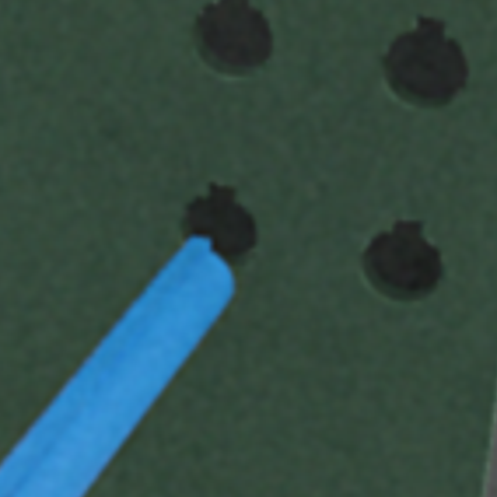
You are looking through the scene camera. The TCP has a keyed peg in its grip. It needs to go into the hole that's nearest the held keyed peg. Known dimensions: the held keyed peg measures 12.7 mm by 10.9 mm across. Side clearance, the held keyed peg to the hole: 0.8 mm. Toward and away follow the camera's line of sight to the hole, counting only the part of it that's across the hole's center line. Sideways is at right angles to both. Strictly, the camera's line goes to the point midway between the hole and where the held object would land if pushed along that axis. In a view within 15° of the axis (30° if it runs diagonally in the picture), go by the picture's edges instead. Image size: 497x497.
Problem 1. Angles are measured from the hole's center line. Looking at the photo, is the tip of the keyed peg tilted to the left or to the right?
To the right.
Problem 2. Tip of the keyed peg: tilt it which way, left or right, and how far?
3.0° to the left
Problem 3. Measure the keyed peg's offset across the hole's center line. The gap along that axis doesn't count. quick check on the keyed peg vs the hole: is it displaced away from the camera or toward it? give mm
away from the camera, 4 mm
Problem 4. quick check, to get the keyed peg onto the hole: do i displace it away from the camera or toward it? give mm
toward the camera, 4 mm
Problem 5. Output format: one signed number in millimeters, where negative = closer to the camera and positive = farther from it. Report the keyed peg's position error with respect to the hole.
4
